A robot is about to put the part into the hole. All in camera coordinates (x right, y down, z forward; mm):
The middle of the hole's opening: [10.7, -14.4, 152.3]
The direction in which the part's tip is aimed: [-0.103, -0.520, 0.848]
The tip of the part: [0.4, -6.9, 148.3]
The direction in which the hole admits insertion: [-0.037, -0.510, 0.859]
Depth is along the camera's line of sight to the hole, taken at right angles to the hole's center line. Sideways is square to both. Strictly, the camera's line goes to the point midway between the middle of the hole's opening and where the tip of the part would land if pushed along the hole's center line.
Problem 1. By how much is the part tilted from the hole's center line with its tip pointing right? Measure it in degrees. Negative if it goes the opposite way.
-4
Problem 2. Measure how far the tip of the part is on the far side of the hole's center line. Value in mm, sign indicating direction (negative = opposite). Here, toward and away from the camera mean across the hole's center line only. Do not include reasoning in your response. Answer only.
2.7
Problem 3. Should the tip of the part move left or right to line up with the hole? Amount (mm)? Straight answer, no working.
11.2 mm right
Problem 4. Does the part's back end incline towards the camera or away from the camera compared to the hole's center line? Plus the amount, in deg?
1 degree away
